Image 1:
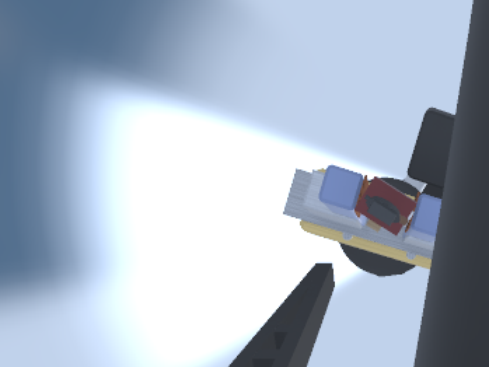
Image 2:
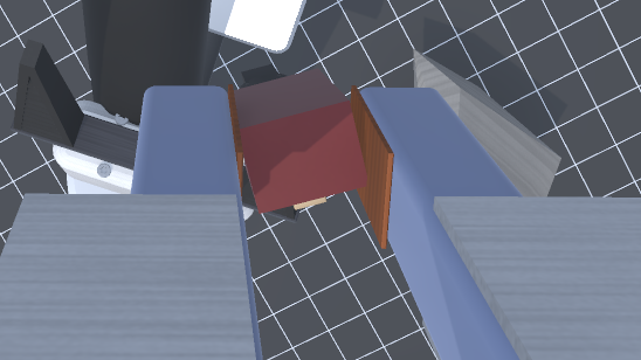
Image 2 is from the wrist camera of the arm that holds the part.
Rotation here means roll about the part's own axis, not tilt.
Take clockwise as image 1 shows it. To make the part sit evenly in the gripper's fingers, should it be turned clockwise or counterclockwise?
counterclockwise

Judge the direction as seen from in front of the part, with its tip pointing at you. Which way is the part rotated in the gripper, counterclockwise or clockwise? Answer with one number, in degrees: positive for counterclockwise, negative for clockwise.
-15

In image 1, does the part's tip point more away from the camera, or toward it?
toward

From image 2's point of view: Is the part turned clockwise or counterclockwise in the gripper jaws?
counterclockwise

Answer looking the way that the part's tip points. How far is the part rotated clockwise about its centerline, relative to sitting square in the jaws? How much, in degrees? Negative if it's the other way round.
-15
